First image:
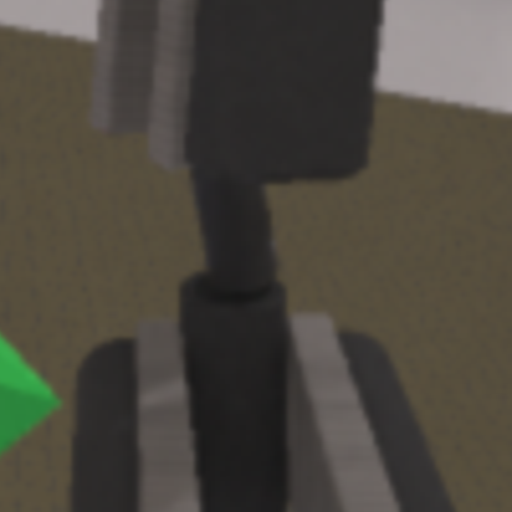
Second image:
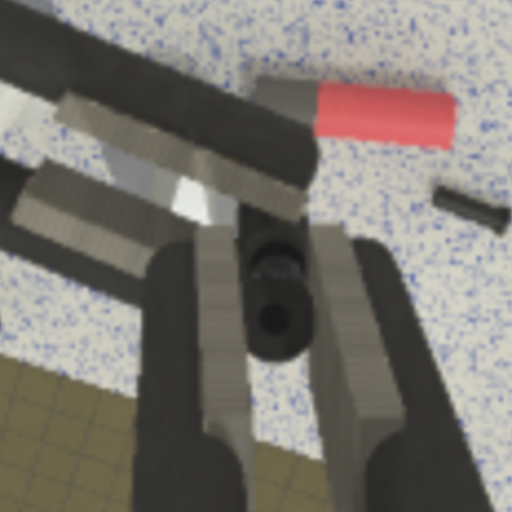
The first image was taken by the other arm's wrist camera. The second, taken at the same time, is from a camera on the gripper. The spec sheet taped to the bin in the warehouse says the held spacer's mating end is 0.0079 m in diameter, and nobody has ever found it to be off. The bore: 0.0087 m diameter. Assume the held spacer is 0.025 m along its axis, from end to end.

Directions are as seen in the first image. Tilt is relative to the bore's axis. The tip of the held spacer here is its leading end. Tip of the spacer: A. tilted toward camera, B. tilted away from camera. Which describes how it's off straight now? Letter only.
B

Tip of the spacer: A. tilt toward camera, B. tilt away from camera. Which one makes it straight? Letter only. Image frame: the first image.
A

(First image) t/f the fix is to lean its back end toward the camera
false

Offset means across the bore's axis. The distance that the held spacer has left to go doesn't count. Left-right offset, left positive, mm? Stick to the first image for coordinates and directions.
-1.3 mm

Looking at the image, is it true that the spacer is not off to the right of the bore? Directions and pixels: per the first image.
No

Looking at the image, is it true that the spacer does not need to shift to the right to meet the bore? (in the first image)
Yes

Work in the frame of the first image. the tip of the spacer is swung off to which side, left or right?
right
